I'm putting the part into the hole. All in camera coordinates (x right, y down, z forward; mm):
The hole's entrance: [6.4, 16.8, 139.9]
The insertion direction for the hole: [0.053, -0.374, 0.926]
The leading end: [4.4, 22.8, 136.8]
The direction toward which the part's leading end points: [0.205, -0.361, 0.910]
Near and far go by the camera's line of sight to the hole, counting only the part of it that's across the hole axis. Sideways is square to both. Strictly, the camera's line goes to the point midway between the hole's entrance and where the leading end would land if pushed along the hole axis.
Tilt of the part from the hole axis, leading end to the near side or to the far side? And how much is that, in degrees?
0°
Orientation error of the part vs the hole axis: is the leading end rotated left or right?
Right
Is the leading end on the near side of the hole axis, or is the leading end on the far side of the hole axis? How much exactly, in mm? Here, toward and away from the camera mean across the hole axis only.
4.4 mm to the far side
